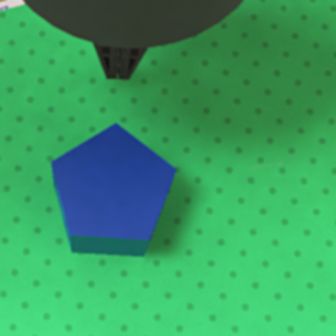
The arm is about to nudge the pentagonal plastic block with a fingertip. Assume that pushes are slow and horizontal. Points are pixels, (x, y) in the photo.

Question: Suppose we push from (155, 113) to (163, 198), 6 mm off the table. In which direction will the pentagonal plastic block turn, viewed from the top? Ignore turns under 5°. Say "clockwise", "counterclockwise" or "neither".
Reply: clockwise
